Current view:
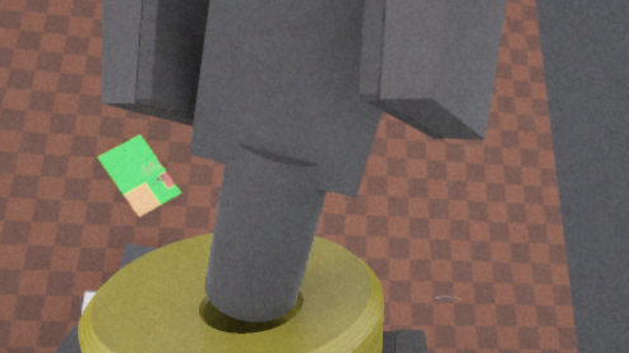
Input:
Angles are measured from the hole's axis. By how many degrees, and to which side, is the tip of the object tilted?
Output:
13° to the left
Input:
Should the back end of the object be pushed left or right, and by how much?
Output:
Left, 13°
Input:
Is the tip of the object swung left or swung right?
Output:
It's swung left.
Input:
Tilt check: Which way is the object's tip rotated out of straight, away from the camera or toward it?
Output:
The tip is rotated 10° away from the camera.
